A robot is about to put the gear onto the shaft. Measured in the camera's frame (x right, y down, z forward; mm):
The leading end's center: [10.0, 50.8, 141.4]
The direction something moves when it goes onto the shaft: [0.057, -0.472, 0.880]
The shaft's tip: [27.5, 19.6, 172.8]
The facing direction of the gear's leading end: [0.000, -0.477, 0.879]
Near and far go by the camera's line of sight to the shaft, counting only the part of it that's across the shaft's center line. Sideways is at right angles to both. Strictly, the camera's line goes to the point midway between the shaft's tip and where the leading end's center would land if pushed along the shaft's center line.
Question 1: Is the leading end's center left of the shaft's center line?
Yes
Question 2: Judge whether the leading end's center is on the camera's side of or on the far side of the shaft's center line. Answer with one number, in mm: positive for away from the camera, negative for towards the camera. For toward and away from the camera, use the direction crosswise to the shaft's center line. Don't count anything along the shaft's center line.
10.9
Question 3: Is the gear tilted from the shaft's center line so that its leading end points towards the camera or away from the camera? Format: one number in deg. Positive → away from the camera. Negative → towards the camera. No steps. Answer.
-1
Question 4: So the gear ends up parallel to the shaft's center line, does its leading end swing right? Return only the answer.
Yes
